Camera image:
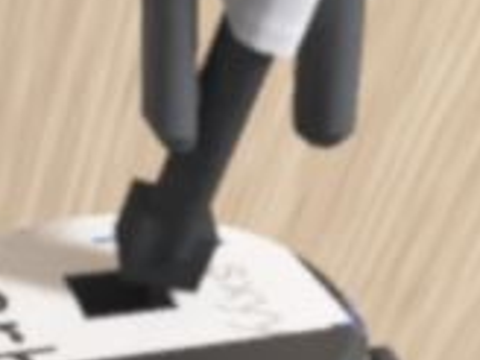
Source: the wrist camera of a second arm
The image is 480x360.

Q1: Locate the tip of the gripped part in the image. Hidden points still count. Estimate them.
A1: (153, 264)

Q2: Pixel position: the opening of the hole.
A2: (119, 291)

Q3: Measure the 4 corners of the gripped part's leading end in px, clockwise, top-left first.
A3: (113, 234), (183, 249), (194, 295), (120, 280)

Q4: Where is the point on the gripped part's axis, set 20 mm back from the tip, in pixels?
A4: (211, 124)

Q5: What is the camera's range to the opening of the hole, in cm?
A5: 13.7 cm

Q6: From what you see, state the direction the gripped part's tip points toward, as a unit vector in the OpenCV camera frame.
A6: [-0.34, 0.72, 0.60]

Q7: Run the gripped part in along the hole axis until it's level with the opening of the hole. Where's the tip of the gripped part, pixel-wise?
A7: (152, 287)

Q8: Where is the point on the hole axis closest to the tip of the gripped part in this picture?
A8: (120, 268)

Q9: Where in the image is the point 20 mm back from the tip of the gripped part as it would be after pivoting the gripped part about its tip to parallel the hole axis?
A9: (158, 106)

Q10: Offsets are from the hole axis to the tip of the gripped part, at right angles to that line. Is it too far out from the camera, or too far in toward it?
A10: Too far out from the camera, 1.4 mm.

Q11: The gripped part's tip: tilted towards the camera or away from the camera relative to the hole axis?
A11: Away

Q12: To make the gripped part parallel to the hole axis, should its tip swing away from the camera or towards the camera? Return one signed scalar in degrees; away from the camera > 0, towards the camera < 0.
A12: -7

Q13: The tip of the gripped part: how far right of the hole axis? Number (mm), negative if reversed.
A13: 4.0

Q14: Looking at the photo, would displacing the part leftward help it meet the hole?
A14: Yes

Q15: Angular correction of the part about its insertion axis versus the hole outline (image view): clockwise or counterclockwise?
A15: counterclockwise

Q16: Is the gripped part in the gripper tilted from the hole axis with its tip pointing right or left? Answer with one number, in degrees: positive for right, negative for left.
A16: -17

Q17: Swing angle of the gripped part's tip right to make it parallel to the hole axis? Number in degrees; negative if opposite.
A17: 17

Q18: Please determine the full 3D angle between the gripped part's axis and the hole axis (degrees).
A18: 19
